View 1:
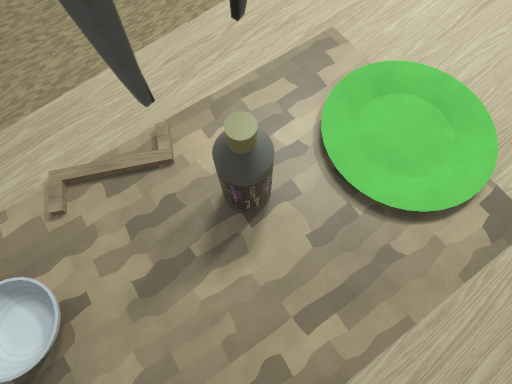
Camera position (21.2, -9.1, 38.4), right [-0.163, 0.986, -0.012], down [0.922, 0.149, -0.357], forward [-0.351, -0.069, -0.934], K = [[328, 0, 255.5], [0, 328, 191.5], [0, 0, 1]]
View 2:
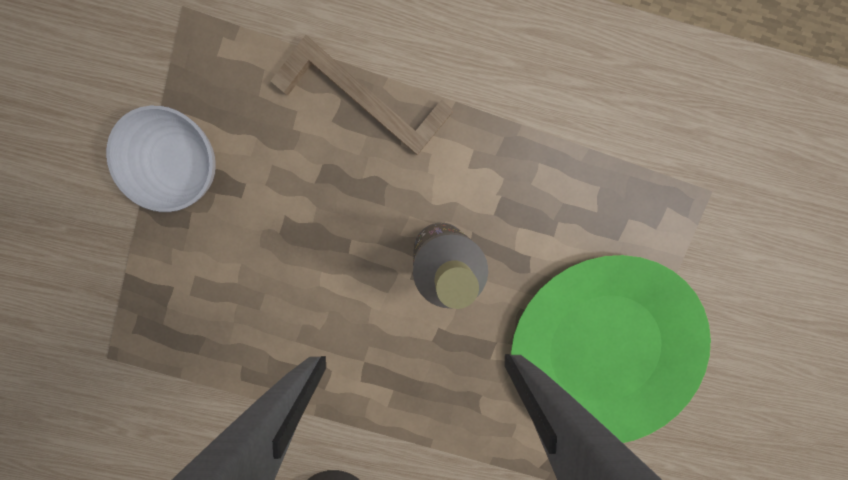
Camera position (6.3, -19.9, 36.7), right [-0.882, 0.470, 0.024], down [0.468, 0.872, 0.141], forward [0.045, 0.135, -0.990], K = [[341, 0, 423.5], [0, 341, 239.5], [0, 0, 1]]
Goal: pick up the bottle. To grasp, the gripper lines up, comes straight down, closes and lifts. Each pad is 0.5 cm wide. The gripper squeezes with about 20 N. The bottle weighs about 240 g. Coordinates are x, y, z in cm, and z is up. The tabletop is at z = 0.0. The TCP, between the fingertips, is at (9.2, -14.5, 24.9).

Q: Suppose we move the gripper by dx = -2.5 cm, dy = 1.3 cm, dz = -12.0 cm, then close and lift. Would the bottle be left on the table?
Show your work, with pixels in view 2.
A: Open fingertips: (410, 278) and (500, 277)
Their height above the table: 12.9 cm
Way in: clear.
The fingers overlap it by 2.2 cm from their tips.
Width at the pads: 2.7 cm
Once gripped, the pads press on it head-on.
Weight: about 240 g
Center of mass: (445, 261), 0.1 cm horizontally from the middle of where it's gripped
The pads can hold that.
Answer: No

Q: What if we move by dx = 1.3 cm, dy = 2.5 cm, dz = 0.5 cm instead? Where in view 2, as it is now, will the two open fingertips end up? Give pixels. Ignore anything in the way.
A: (327, 441) and (506, 438)

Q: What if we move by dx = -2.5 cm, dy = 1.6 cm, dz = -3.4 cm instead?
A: (409, 330) and (547, 329)

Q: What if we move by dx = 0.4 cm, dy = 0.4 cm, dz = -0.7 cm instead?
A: (328, 364) and (495, 362)

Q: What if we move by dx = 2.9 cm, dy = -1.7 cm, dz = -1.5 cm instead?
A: (251, 341) and (412, 340)
